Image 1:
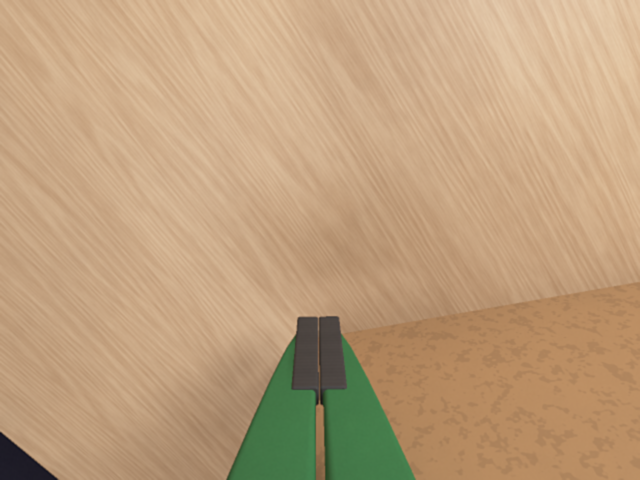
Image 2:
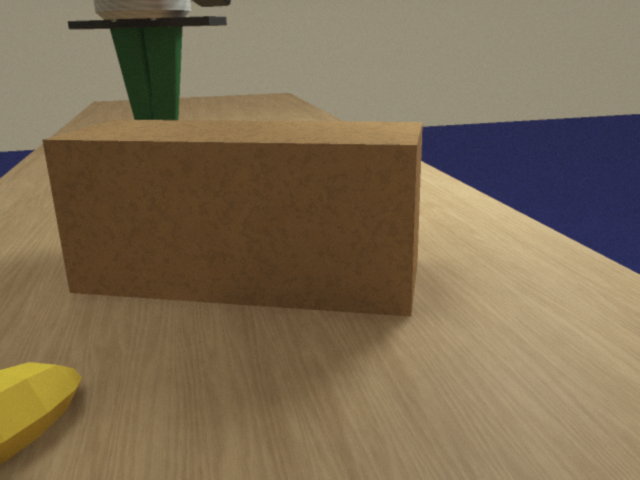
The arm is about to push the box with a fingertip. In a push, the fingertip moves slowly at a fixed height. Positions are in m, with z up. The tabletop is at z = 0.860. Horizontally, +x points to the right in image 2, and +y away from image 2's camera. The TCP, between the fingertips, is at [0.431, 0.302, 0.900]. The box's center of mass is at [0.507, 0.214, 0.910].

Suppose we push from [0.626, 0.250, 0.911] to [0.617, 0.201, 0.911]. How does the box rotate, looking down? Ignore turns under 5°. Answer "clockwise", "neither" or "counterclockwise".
clockwise

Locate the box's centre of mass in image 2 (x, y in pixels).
[246, 207]
